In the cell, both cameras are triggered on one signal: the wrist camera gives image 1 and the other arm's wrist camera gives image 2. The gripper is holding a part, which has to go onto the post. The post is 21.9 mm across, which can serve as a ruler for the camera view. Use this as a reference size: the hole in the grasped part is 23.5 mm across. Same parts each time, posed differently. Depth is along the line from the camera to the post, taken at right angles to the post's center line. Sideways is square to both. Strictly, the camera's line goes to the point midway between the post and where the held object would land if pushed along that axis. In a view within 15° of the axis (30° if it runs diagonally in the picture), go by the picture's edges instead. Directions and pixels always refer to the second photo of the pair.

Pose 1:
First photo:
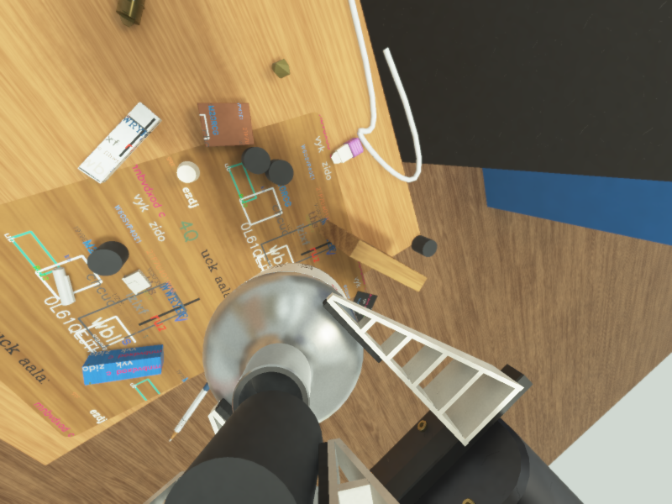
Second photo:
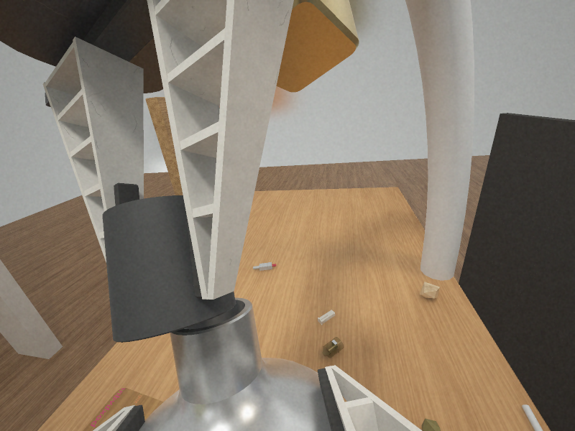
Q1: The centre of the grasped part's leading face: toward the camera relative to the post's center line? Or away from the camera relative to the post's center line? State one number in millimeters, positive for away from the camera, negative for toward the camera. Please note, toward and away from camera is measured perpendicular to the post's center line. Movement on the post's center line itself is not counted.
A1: -4.9
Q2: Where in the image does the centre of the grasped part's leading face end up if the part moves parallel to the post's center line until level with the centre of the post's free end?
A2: [182, 328]

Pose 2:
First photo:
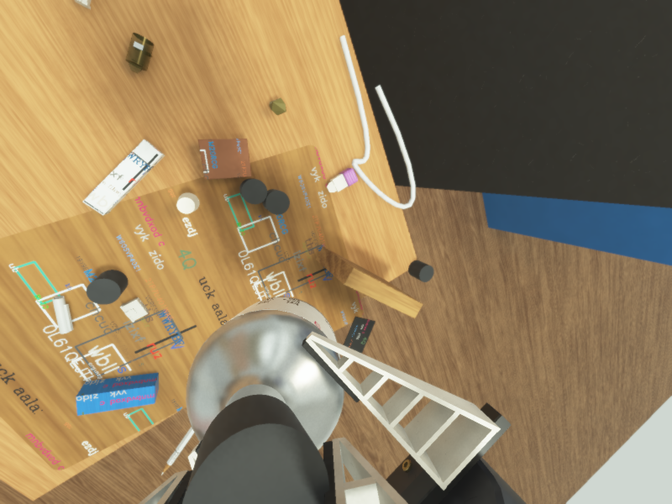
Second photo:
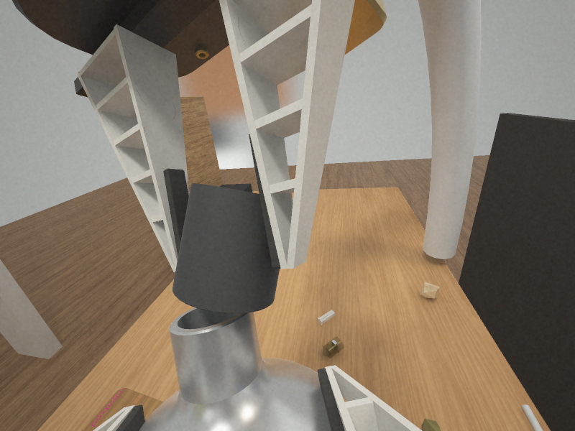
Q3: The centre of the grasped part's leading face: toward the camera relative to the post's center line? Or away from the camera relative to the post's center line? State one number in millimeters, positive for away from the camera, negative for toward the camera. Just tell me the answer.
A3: -1.7
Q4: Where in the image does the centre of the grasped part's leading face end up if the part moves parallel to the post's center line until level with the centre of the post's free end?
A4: [228, 310]

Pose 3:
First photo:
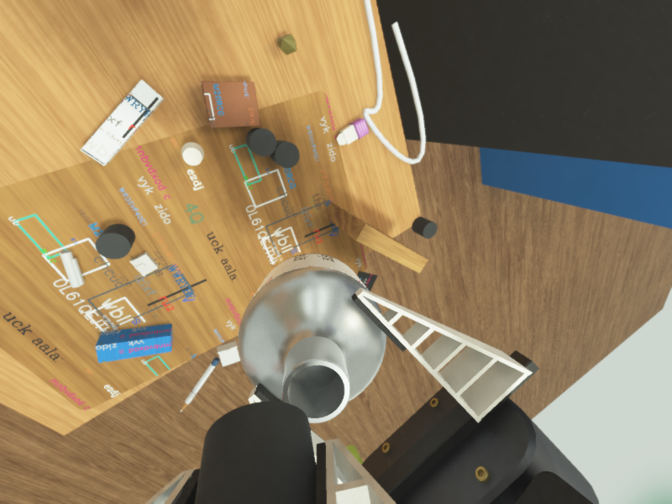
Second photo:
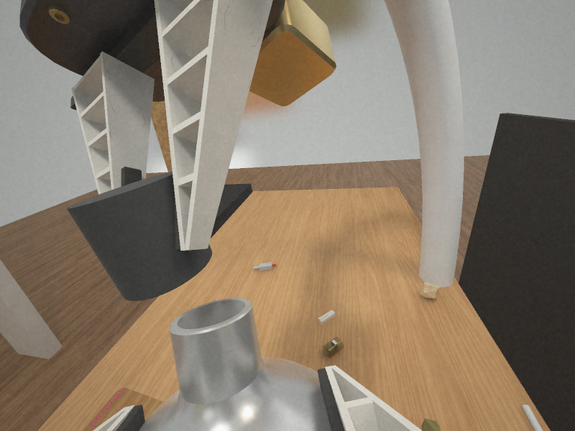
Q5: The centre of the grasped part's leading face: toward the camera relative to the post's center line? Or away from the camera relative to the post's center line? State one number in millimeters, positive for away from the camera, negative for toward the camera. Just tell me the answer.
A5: +13.1
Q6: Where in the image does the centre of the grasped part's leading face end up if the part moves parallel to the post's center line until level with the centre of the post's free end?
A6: [176, 309]

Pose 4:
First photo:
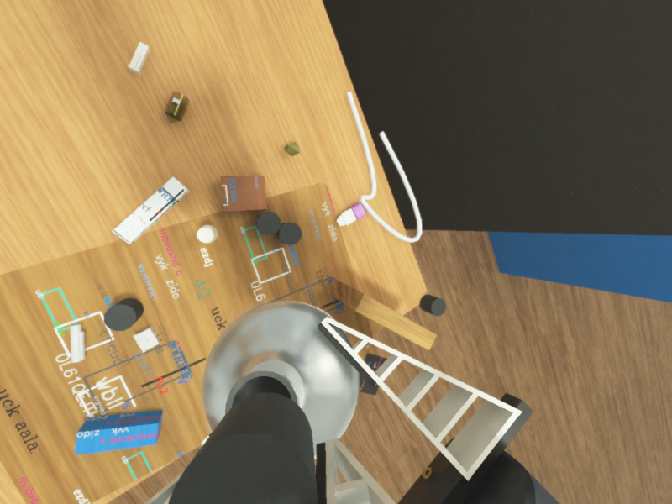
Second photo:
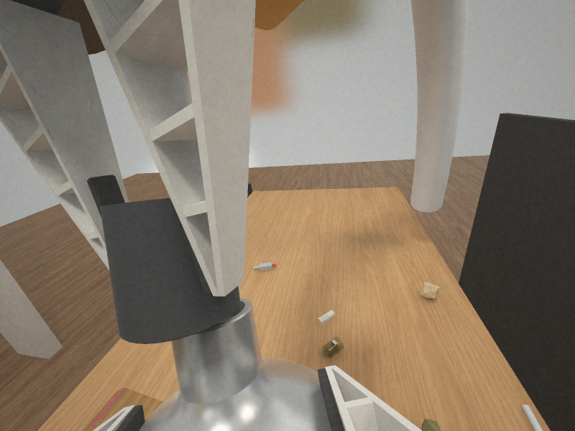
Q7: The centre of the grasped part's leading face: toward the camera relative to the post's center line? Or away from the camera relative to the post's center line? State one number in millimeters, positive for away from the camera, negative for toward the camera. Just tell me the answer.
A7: -4.8
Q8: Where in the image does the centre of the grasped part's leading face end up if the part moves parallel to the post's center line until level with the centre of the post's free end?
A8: [187, 327]

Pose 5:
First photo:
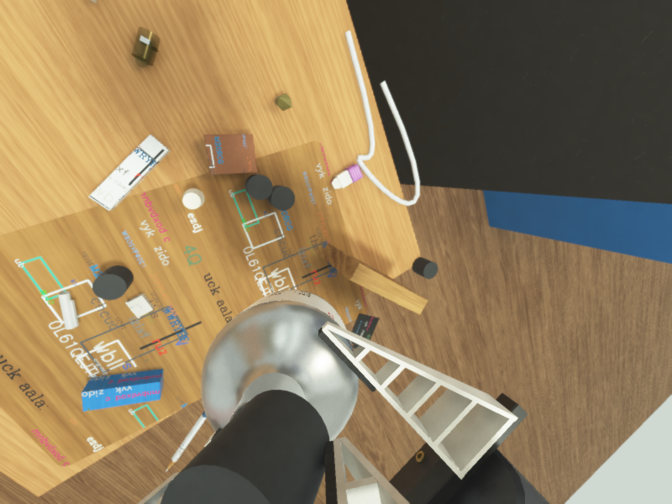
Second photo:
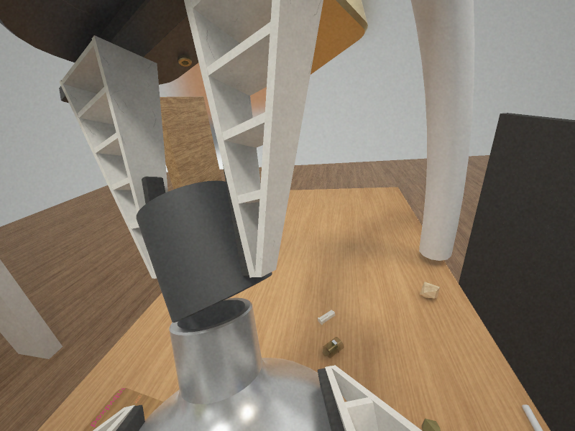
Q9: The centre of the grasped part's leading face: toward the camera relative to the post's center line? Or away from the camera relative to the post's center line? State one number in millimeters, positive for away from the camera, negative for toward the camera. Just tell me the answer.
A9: -4.3
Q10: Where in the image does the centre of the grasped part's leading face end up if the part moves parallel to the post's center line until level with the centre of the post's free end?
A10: [229, 313]
